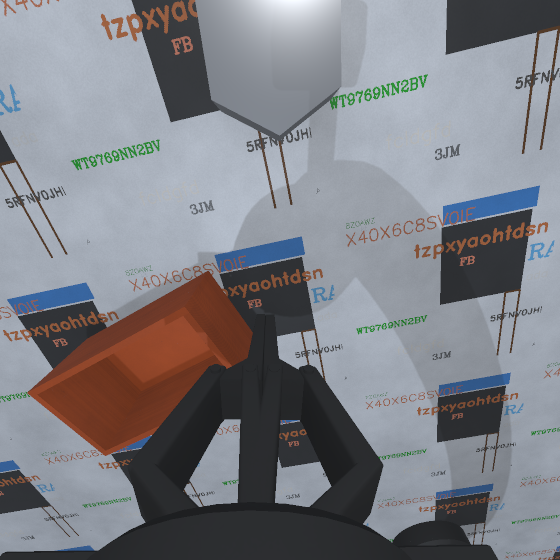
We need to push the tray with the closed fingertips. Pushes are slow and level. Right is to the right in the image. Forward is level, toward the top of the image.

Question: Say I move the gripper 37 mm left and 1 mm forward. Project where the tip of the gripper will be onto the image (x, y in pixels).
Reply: (206, 329)

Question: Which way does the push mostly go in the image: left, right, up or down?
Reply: left

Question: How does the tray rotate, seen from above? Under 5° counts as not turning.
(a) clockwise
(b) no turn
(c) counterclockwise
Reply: c

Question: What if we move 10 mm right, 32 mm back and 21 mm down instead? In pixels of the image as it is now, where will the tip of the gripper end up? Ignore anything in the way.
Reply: (280, 350)
